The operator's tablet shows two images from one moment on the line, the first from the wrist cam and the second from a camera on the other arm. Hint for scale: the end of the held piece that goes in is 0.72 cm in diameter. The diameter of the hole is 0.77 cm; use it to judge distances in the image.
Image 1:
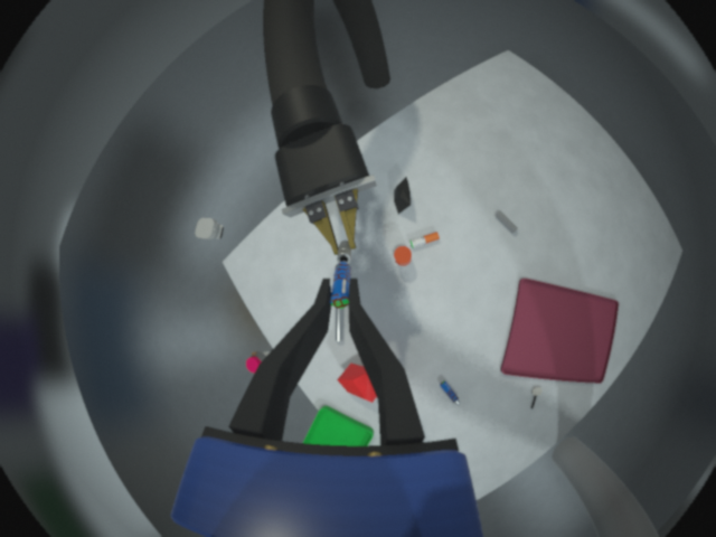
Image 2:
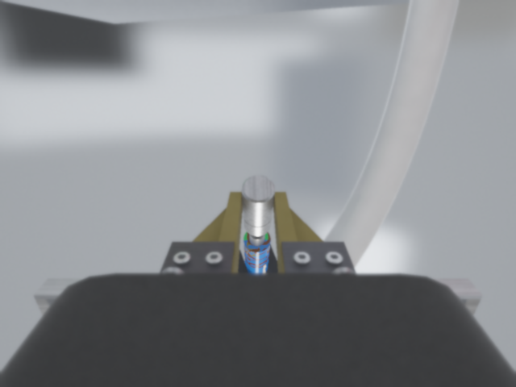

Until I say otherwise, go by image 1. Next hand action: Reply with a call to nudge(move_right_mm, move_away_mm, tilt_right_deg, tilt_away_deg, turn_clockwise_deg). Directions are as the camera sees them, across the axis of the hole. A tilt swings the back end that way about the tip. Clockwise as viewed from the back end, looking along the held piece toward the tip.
nudge(-0.1, -0.1, 0, 0, 0)

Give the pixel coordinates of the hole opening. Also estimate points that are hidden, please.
(343, 259)

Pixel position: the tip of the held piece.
(343, 264)

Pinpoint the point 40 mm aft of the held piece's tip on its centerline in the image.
(340, 293)

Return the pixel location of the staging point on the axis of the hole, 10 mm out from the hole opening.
(343, 265)

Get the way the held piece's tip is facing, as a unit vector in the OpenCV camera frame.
[0.00, -0.48, 0.88]

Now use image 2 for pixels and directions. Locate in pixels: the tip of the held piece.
(257, 232)

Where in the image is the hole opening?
(257, 223)

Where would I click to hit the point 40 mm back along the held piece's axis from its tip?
(256, 262)

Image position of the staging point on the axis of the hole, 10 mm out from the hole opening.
(257, 233)

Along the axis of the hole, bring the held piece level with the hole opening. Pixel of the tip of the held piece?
(257, 223)

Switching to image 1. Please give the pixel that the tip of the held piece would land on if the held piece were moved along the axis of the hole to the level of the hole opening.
(344, 259)

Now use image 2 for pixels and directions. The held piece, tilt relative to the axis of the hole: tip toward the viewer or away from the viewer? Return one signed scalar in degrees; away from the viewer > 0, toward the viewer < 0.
0
